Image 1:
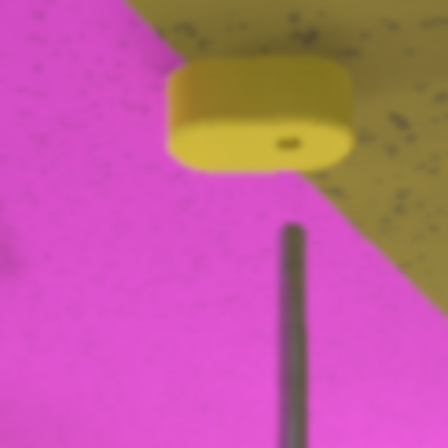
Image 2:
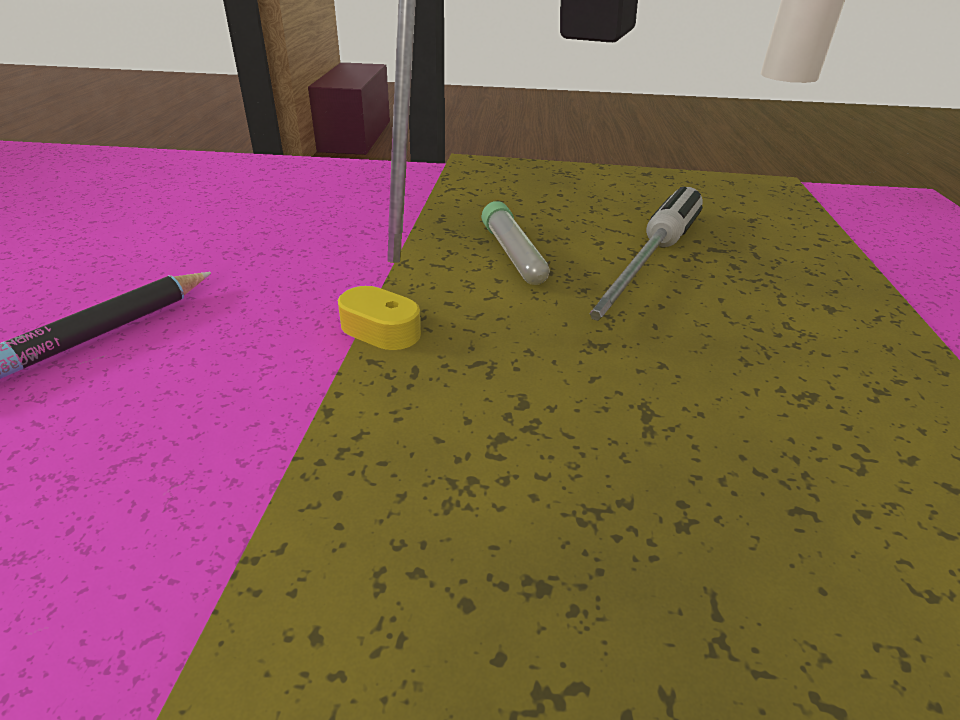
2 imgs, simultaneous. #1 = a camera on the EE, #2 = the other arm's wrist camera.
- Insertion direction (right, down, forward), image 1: [-0.03, -0.99, 0.15]

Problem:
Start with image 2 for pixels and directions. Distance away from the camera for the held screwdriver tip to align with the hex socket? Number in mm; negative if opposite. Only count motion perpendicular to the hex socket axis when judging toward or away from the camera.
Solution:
-2

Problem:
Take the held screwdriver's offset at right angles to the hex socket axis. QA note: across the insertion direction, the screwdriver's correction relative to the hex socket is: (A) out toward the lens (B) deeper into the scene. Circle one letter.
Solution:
A
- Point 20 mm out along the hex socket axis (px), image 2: x=388, y=252
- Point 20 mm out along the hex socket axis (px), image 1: x=293, y=261
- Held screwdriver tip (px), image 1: x=291, y=228

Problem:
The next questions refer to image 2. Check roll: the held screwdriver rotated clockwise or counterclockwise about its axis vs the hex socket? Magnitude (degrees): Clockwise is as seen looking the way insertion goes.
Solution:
Unclear from this view: somewhere between 24.0° clockwise and 9.0° counterclockwise. A closer look or another angle would help.
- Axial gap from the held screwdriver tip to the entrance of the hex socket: 16 mm

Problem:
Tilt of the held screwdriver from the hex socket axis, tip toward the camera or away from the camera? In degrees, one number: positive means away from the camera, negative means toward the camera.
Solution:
-10.2

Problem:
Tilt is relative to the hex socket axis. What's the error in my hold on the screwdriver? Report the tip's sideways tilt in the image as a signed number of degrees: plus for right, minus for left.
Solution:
-6.3°

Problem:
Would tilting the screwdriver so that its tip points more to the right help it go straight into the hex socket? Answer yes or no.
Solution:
yes
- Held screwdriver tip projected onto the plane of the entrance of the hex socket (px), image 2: x=396, y=301
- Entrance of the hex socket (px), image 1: x=289, y=144
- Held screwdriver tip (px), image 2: x=393, y=261
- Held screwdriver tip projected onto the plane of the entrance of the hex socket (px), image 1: x=288, y=136
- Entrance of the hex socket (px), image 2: x=392, y=304
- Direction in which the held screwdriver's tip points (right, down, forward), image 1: [0.00, -0.94, 0.35]

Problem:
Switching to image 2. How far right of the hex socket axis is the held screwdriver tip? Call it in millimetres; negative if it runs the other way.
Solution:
2

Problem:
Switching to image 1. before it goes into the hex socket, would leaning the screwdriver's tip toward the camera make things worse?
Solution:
no

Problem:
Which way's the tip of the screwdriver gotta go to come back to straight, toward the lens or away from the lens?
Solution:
Toward
